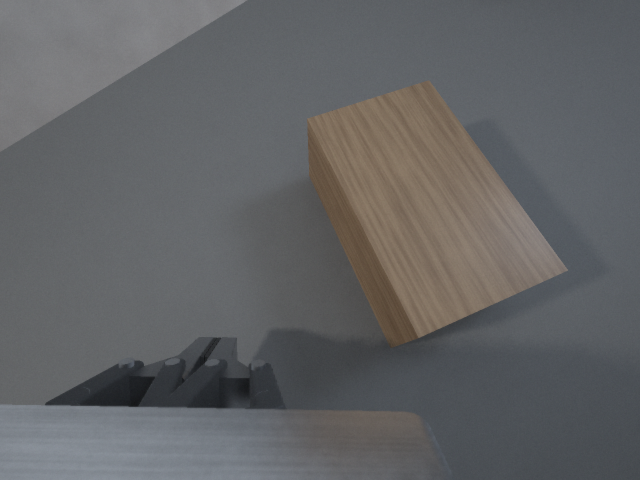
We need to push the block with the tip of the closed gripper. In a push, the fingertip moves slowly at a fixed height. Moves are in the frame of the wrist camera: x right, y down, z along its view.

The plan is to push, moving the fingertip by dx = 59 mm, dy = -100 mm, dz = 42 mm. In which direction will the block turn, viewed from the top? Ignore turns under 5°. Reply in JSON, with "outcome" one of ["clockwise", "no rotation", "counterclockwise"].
{"outcome": "clockwise"}
